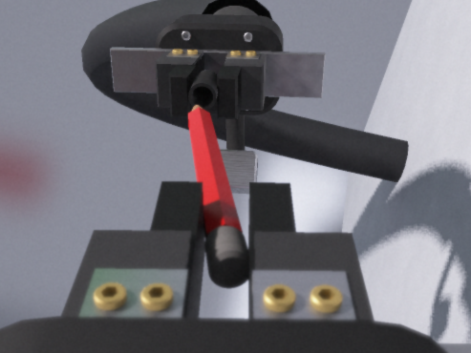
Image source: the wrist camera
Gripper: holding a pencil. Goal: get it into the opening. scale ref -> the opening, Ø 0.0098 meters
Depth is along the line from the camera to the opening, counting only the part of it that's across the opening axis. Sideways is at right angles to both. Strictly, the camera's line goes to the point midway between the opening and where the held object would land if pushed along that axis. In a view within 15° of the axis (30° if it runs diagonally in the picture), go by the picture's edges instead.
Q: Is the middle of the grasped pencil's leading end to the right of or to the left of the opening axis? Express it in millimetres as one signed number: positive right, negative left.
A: -1.3
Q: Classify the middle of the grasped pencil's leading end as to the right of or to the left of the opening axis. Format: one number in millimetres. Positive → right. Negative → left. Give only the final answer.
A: -1.3
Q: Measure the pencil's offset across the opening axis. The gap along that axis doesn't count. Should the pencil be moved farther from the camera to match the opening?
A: Yes
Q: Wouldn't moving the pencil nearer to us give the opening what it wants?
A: No
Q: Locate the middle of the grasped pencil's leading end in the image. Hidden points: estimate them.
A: [196, 105]
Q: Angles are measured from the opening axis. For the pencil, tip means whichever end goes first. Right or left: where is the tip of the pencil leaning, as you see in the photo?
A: left
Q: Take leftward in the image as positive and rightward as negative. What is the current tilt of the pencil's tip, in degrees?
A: 8°
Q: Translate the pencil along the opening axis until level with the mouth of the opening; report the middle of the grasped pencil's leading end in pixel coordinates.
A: [202, 89]
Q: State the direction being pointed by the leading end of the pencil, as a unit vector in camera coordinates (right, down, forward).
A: [-0.13, -0.44, 0.89]
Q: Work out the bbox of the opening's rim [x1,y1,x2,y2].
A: [191, 86, 213, 107]
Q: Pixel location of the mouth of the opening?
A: [202, 97]
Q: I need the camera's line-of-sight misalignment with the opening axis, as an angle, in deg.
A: 15°
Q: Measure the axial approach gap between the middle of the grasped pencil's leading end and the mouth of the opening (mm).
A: 26.6 mm
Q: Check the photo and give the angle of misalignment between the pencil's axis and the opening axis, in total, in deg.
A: 9°
